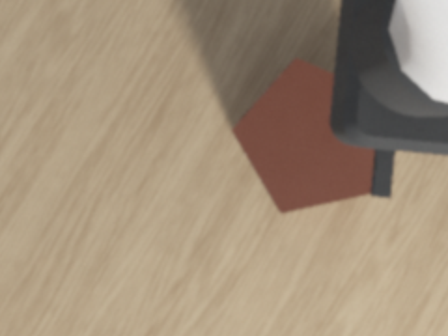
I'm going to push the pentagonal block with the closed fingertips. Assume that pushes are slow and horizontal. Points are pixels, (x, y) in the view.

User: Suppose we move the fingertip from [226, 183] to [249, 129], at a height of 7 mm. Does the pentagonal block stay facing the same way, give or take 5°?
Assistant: No.
